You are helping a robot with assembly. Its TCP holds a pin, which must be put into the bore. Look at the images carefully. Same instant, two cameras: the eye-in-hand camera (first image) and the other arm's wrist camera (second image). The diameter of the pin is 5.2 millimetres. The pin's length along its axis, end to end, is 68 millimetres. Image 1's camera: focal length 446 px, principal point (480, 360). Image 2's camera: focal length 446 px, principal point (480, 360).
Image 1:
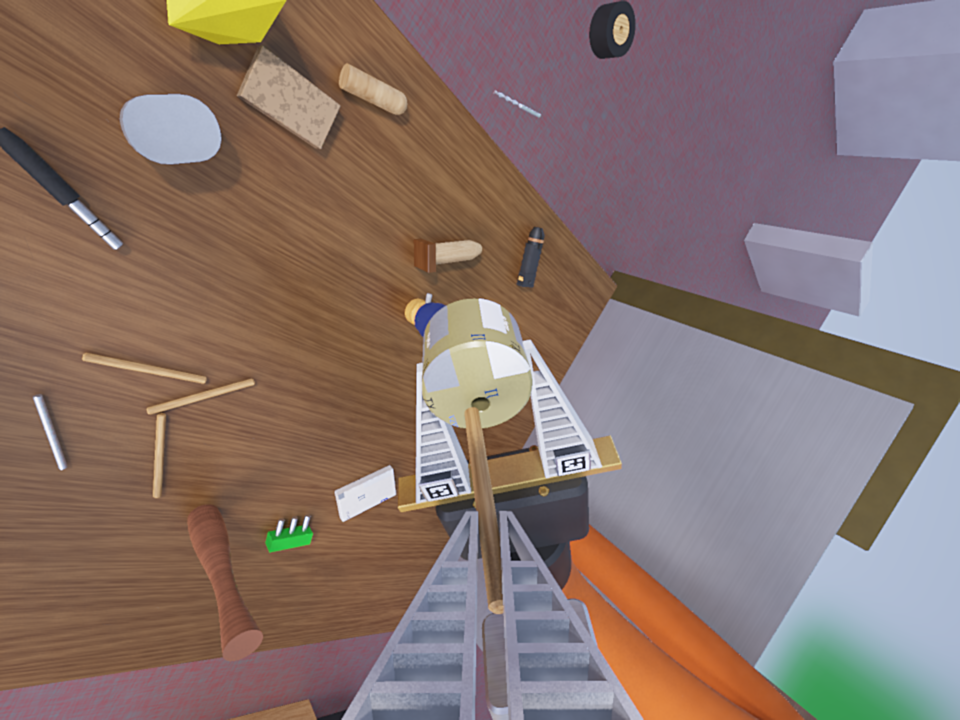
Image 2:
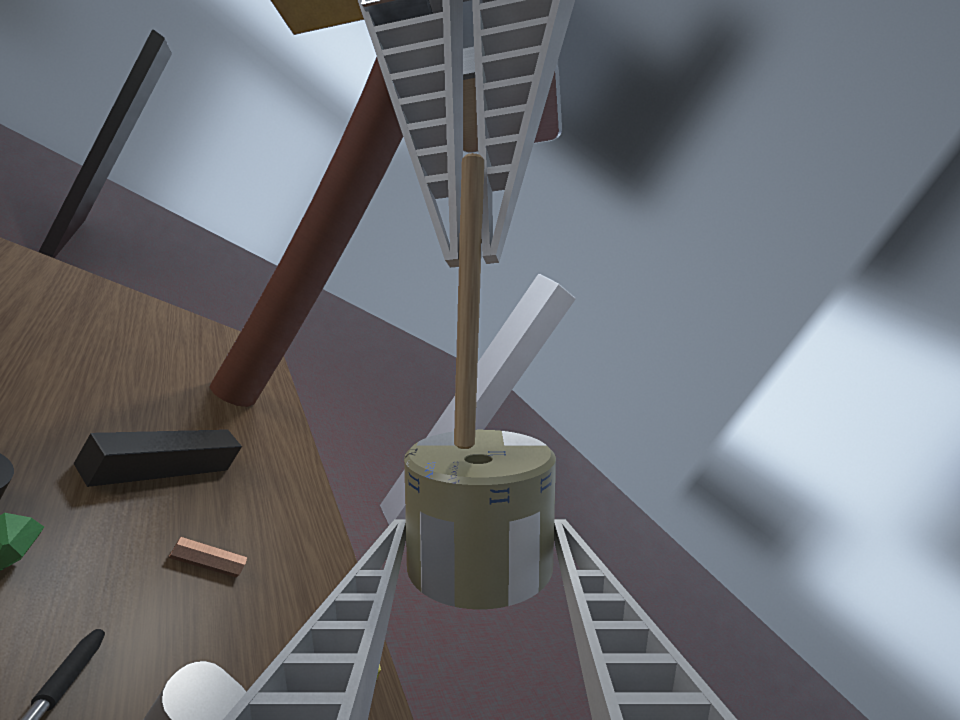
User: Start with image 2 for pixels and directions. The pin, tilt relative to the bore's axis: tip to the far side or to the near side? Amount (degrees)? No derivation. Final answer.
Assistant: 1 degree to the near side

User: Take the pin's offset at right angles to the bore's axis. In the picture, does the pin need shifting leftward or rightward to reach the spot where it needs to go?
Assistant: It needs shifting rightward.

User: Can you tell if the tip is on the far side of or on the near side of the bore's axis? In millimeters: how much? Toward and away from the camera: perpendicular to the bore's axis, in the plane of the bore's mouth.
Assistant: 0.3 mm to the far side
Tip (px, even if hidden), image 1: (471, 411)
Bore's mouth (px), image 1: (480, 404)
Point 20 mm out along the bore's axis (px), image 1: (485, 445)
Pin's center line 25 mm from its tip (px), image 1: (479, 464)
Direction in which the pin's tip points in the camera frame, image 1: [-0.11, -0.56, 0.82]
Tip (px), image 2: (464, 447)
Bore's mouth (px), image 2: (478, 458)
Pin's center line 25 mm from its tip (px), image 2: (467, 345)
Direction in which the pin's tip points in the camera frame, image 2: [-0.03, 0.99, 0.11]
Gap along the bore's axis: 2.9 mm
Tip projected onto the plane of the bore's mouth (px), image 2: (464, 458)
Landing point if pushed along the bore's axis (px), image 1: (471, 405)

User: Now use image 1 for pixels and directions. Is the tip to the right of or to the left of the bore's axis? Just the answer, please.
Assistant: Left

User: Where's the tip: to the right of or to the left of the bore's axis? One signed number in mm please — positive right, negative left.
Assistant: -3.5
